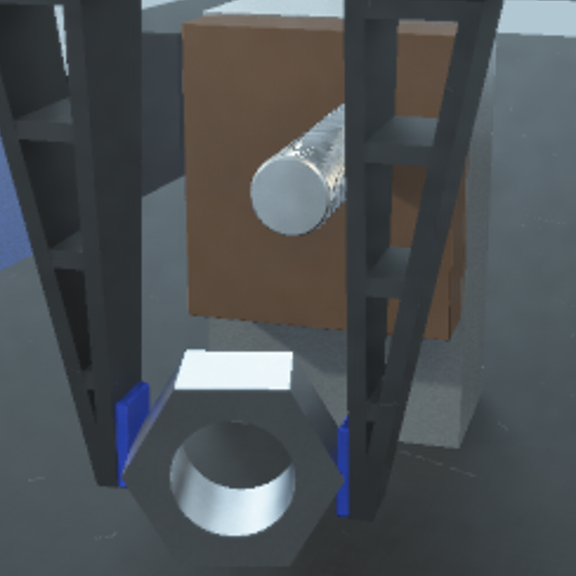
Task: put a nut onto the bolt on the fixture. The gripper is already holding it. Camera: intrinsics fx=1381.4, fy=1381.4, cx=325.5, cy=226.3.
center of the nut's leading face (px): (240, 436)
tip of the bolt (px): (289, 197)
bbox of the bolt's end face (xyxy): [252, 158, 326, 234]
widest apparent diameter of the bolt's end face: 78 px
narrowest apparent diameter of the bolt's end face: 72 px
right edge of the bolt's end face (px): (327, 199)
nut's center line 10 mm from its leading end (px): (236, 460)
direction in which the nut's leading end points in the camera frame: [0.01, -0.27, 0.96]
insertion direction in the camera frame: [0.26, -0.26, 0.93]
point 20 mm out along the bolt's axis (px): (263, 219)
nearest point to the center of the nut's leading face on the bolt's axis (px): (155, 312)
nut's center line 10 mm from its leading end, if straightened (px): (221, 459)
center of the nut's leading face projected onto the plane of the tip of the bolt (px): (352, 291)

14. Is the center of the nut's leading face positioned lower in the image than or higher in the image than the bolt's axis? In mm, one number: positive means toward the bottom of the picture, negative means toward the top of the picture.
21.6

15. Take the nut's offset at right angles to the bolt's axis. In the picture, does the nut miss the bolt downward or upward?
It misses downward in the picture.

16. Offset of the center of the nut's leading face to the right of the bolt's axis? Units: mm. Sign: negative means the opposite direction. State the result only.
15.2

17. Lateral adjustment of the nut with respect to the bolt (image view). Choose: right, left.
Left
